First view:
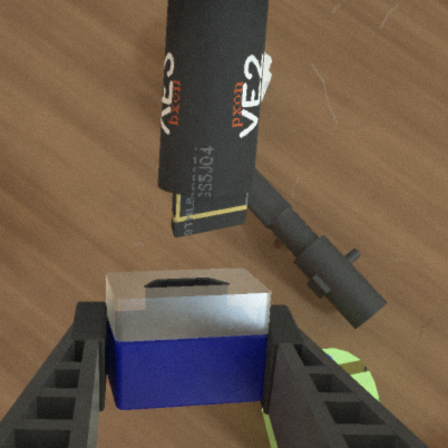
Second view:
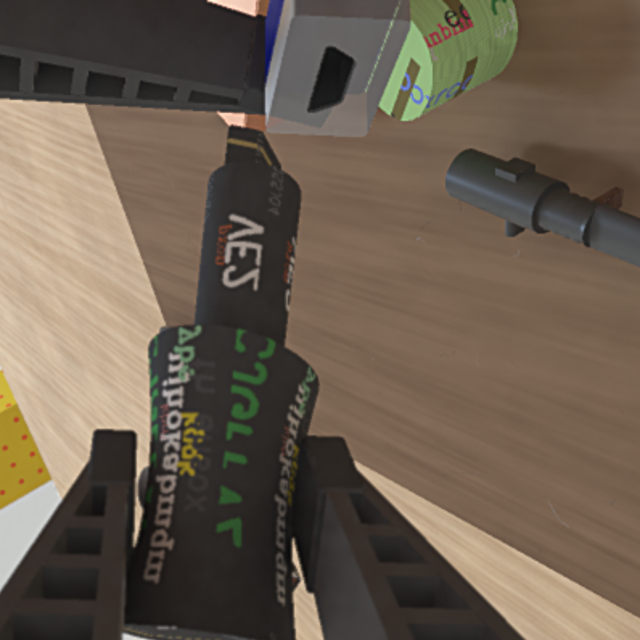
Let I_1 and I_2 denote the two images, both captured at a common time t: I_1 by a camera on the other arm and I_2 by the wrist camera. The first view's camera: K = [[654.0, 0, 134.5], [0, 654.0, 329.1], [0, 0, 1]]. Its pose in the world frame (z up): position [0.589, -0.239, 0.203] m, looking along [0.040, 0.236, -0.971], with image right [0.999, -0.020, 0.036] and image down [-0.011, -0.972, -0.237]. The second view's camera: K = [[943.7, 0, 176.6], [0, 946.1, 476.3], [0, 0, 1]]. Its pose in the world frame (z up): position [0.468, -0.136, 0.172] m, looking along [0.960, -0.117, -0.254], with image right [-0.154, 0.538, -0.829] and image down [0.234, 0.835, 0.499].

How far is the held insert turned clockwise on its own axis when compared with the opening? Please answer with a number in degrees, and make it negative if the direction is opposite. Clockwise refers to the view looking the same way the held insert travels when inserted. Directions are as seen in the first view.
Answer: -27
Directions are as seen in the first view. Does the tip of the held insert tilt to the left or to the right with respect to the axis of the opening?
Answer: left
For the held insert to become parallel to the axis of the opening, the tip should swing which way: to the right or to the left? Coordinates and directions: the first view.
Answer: right
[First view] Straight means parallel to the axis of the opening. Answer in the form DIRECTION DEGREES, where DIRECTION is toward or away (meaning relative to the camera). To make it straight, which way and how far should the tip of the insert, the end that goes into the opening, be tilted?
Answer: toward 5
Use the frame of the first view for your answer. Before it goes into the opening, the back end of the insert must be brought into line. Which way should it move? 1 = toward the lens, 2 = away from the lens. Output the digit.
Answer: 2
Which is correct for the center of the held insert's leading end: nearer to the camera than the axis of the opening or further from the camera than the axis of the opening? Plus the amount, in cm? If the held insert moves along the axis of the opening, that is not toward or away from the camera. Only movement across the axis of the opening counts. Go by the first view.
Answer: 1.24 cm nearer
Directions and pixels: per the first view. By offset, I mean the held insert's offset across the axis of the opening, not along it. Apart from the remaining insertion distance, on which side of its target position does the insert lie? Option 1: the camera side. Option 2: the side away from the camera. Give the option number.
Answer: 1
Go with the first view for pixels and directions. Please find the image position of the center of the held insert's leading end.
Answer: (202, 227)
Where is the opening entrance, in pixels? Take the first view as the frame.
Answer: (184, 282)
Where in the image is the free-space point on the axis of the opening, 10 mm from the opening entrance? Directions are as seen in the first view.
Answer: (186, 234)
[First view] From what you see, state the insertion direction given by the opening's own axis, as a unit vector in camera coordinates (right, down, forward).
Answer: [0.00, 0.94, 0.35]
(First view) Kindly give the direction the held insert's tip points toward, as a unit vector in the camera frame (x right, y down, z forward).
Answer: [-0.02, 0.90, 0.44]
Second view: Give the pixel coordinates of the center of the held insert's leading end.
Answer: (259, 150)
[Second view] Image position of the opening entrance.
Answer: (332, 81)
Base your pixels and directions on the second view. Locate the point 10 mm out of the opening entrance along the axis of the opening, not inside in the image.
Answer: (333, 132)
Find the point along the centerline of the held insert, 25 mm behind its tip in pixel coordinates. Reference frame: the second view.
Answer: (244, 286)
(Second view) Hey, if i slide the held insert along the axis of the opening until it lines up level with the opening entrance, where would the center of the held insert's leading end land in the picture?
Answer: (258, 78)
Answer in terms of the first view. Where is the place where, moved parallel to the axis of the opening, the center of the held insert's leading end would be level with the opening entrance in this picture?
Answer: (199, 301)
